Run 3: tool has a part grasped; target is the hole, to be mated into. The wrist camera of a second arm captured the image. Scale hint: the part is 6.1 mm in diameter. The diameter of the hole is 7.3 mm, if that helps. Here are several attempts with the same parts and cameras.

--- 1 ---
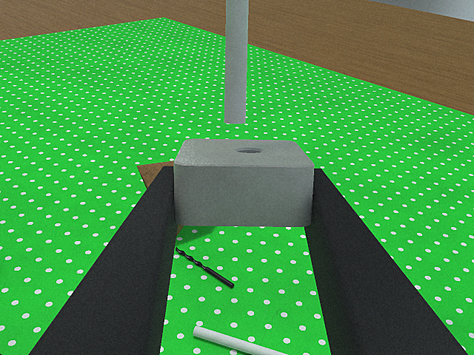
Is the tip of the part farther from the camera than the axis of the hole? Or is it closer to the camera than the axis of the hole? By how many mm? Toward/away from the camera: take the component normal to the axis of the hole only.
closer, 0.1 mm
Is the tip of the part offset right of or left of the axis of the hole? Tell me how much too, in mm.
left, 4.3 mm
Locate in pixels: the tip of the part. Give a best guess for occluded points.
(234, 122)

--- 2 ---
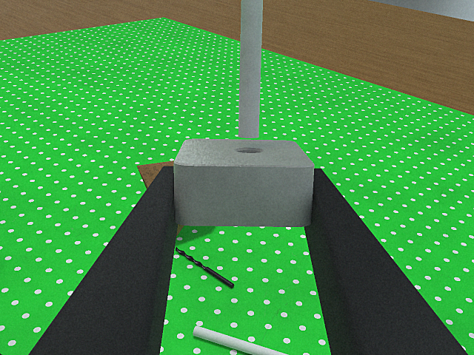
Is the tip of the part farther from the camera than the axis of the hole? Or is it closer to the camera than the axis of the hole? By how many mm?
farther, 5.1 mm
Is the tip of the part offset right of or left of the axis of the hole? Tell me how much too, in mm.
left, 0.3 mm
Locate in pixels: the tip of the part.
(248, 136)

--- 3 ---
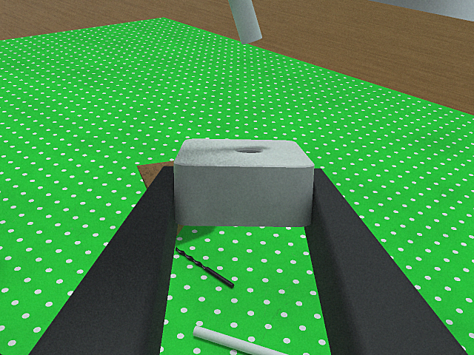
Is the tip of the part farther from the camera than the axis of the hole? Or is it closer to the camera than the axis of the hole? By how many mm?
farther, 3.5 mm
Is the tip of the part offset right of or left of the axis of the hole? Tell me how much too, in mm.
left, 0.1 mm
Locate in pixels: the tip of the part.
(251, 40)

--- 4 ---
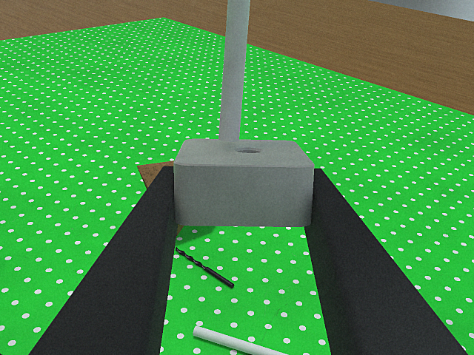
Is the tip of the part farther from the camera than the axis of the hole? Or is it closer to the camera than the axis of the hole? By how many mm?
farther, 3.1 mm
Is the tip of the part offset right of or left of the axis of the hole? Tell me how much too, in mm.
left, 6.0 mm
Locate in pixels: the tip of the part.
(228, 139)

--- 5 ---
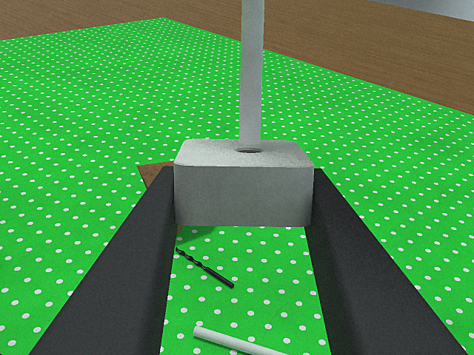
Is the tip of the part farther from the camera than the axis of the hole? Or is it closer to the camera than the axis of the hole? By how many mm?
0.0 mm
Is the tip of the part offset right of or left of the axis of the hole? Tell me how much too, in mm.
0.0 mm
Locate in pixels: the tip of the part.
(249, 142)

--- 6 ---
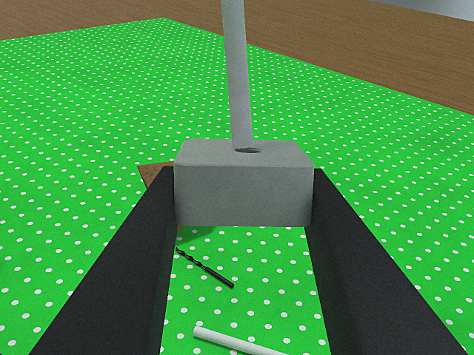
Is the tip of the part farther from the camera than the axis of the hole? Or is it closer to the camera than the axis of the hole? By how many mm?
farther, 2.1 mm
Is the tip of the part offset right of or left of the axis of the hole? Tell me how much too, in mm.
left, 1.9 mm
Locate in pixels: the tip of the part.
(242, 146)

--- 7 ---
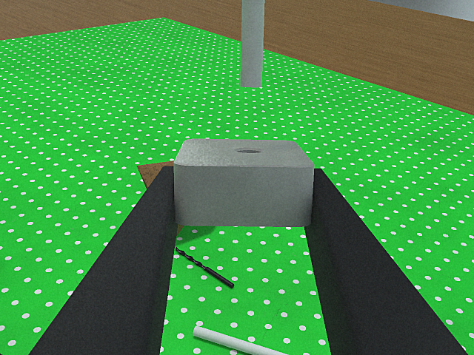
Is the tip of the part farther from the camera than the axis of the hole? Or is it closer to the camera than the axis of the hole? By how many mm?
0.0 mm
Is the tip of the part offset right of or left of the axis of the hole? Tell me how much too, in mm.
0.0 mm
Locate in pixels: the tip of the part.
(251, 86)

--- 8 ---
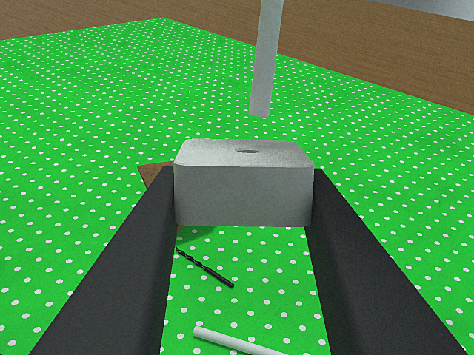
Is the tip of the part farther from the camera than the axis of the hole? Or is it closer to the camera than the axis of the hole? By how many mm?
farther, 6.5 mm
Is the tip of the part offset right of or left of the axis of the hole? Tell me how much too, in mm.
right, 2.4 mm
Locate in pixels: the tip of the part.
(258, 114)
